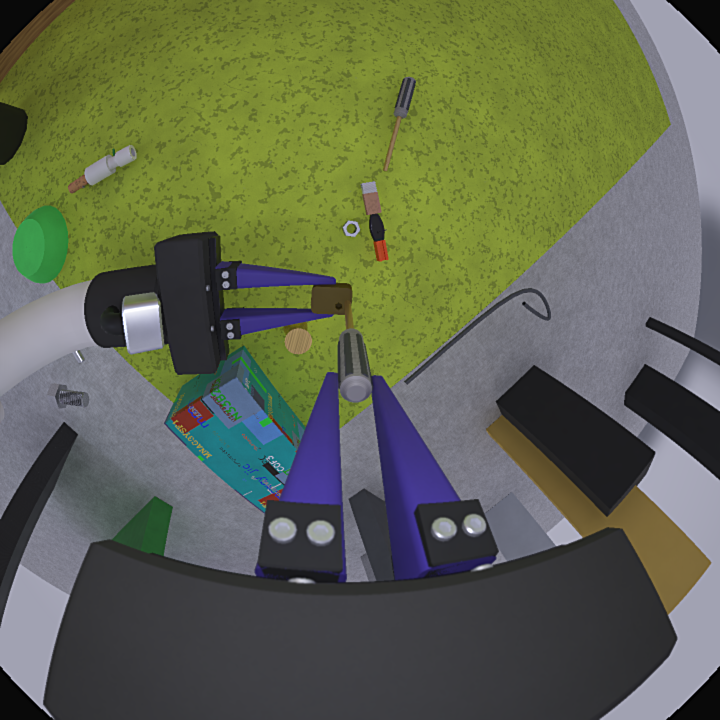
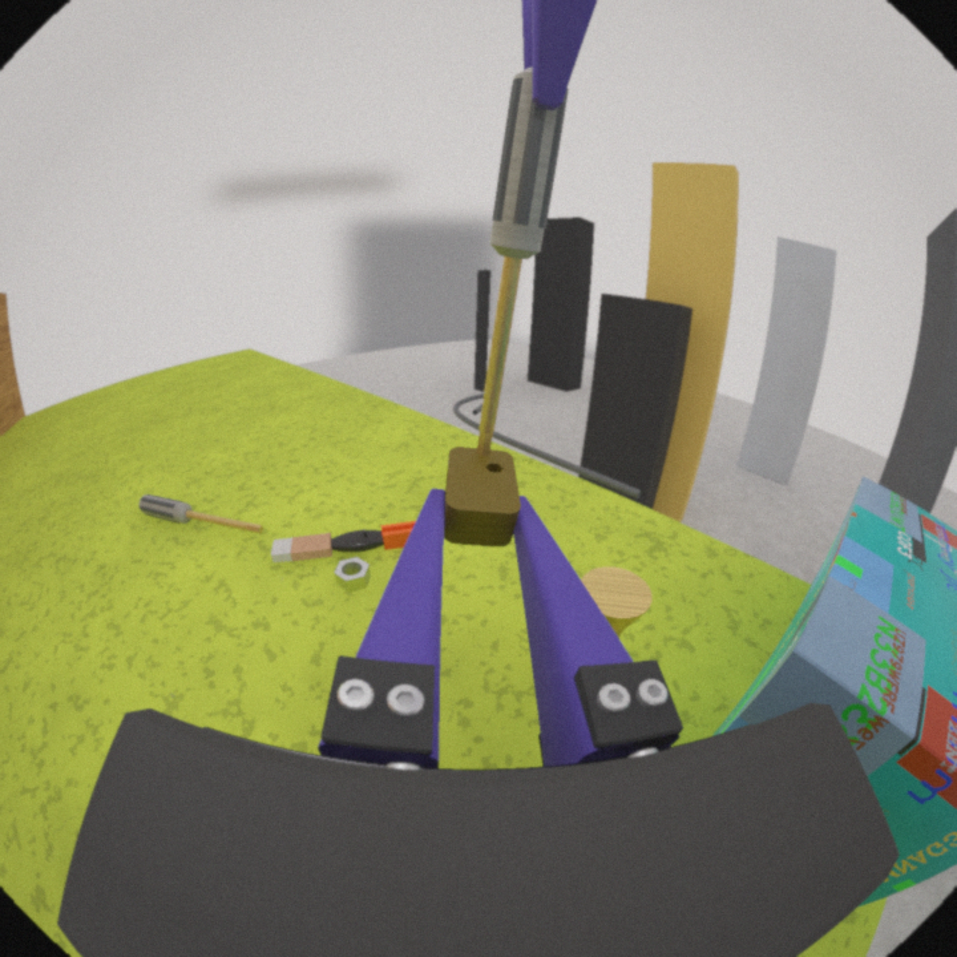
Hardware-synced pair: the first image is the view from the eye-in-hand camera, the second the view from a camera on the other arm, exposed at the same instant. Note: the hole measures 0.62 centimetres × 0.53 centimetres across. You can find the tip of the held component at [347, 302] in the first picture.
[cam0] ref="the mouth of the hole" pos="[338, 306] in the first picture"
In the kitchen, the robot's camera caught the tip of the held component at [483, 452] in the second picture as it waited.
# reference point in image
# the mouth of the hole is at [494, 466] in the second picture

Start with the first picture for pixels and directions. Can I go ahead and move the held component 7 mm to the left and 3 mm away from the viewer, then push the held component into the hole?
Not yet. Twist the held component 20 degrees clockwise, as seen from its tail end. Then make that move, and slide it straight in.
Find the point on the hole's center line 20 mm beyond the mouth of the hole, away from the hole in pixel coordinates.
[338, 314]
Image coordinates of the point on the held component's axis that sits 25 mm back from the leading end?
[348, 312]
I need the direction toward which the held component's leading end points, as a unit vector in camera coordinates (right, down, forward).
[-0.07, -0.48, 0.87]
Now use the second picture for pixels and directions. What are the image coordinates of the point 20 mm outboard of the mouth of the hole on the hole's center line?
[504, 418]
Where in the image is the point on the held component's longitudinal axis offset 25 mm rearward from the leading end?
[492, 391]
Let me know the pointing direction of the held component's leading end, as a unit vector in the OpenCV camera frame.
[-0.12, 0.78, 0.62]
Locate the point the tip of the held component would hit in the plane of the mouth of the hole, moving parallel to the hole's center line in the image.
[482, 454]
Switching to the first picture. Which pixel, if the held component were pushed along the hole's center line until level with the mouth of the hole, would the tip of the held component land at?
[347, 302]
